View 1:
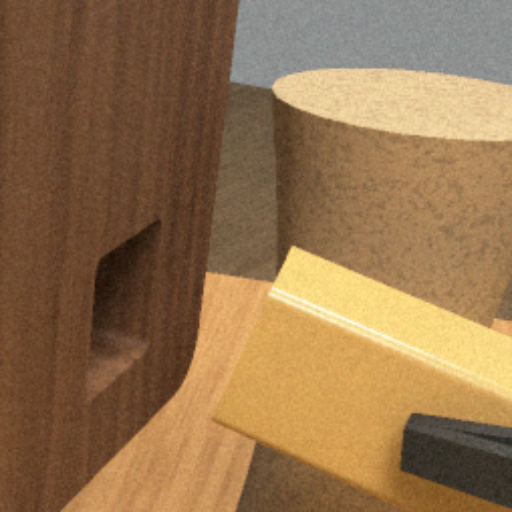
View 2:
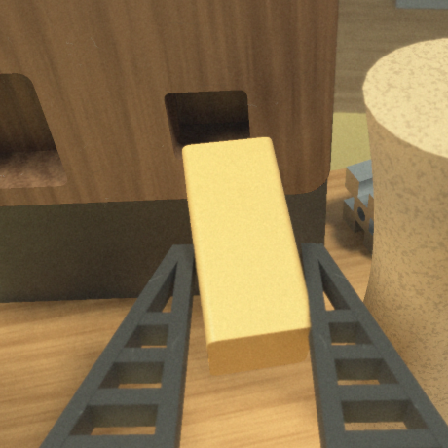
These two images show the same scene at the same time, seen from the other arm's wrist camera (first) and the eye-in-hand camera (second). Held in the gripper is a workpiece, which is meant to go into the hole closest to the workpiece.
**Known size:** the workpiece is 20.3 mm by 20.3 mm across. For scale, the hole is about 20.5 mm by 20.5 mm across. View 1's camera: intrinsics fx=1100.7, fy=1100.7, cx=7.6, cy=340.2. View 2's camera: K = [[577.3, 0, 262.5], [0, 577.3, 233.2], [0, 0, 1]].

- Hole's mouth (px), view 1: [125, 308]
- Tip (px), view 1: [252, 331]
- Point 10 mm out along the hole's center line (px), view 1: [194, 326]
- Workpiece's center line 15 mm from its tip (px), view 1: [360, 379]
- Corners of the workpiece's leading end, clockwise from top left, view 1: [293, 242], [237, 366], [208, 425], [271, 289]
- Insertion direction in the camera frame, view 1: [-0.86, -0.25, 0.45]
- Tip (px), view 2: [227, 169]
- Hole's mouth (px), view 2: [209, 126]
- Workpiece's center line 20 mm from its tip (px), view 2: [240, 241]
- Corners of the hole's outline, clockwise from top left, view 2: [162, 93], [246, 89], [251, 157], [175, 160]
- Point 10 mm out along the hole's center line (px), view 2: [207, 150]
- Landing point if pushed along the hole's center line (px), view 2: [229, 129]
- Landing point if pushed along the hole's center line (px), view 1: [140, 302]

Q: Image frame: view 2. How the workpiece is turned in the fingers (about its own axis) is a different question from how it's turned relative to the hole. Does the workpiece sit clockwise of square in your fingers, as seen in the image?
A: Yes

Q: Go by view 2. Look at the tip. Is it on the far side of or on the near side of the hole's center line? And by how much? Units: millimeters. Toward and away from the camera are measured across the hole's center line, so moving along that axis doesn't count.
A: 0 mm

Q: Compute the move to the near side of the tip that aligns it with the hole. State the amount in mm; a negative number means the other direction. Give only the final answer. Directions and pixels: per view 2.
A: 0

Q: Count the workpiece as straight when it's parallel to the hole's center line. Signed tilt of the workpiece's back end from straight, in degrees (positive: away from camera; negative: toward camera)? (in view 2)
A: +13°

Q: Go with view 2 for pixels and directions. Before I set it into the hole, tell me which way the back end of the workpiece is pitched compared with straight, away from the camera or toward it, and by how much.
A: Away from the camera by 13°

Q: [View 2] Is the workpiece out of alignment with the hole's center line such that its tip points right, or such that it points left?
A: Left

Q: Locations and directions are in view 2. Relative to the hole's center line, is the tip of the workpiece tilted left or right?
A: Left

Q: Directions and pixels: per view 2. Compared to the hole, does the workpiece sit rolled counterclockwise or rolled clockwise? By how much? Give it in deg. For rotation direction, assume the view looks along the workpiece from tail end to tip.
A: 4° clockwise

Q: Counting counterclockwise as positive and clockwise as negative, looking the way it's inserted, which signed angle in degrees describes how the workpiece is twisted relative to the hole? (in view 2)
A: -4°
